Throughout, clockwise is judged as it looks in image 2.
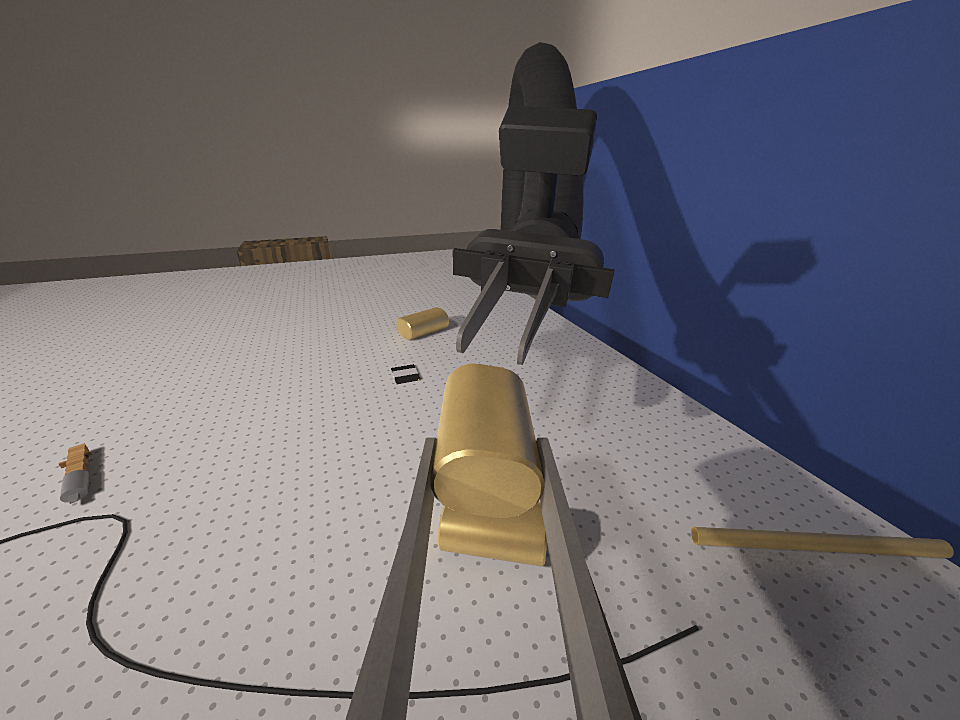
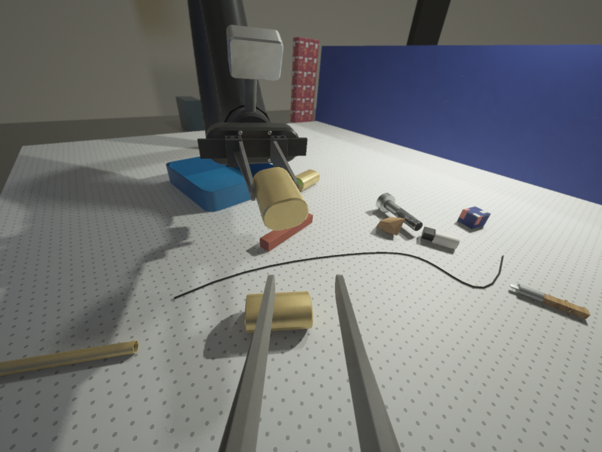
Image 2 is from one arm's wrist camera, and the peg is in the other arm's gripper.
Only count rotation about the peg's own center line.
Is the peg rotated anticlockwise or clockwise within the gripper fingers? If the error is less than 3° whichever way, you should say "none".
Anticlockwise
